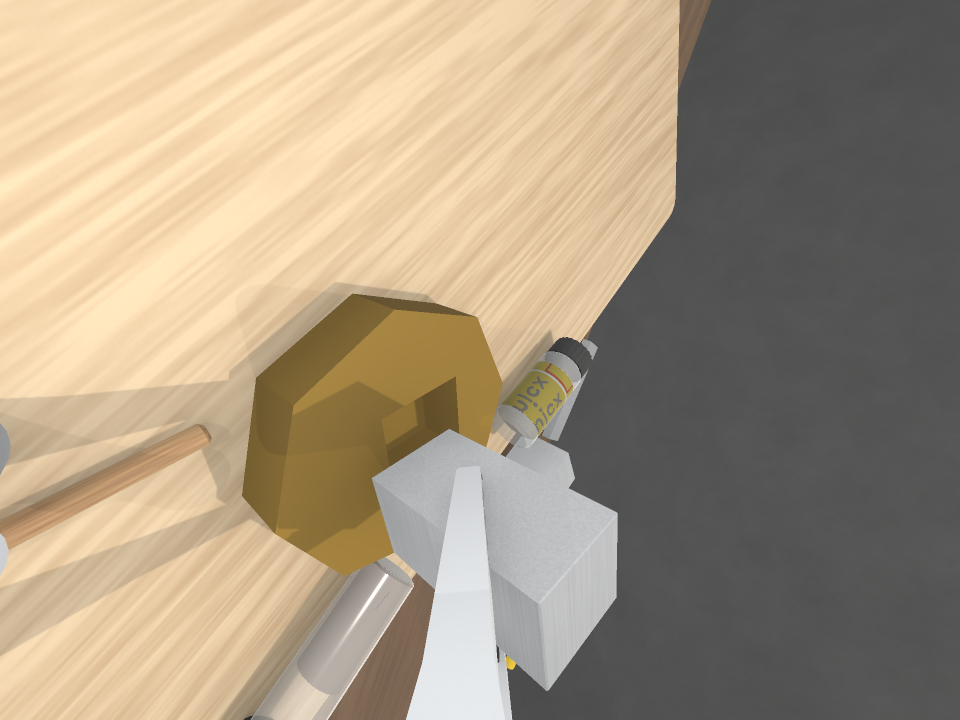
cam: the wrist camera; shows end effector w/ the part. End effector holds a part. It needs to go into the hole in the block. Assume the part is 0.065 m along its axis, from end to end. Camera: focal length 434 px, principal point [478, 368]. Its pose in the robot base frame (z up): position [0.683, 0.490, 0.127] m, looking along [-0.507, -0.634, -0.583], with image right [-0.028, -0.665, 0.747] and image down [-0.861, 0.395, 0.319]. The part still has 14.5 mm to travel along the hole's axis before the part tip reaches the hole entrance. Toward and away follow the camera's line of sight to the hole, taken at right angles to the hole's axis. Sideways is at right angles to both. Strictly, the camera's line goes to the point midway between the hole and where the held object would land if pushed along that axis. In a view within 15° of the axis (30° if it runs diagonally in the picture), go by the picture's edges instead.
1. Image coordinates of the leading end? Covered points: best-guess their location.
[421, 488]

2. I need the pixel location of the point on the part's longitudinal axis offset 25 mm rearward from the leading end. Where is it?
[471, 523]

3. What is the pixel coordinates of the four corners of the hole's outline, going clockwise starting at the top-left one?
[381, 419], [455, 376], [460, 447], [394, 495]

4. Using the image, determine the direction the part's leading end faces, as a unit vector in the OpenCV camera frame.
[-0.70, -0.23, 0.68]

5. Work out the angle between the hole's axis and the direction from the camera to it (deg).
52.2

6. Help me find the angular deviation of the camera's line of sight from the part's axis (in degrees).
47.7

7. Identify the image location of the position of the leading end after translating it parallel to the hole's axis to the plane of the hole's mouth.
[394, 469]

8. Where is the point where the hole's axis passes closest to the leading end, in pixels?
[452, 451]

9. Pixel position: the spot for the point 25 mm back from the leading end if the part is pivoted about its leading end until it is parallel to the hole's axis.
[475, 527]

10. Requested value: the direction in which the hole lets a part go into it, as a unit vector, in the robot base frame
[0.00, 0.00, -1.00]

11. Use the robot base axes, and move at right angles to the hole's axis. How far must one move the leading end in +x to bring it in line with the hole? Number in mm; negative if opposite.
+6.1

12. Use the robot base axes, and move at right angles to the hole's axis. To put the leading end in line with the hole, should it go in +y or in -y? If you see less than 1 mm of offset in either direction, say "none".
-y

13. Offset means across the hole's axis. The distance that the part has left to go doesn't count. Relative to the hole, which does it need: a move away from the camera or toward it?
away

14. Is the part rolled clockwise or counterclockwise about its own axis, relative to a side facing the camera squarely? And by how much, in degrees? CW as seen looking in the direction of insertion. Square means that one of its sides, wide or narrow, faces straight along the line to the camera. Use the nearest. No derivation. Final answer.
30.6° clockwise

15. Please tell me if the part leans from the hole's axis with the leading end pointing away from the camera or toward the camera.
Away

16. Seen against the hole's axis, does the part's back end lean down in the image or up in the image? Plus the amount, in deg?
1.4° up

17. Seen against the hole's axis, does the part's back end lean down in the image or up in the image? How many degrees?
1.4° up
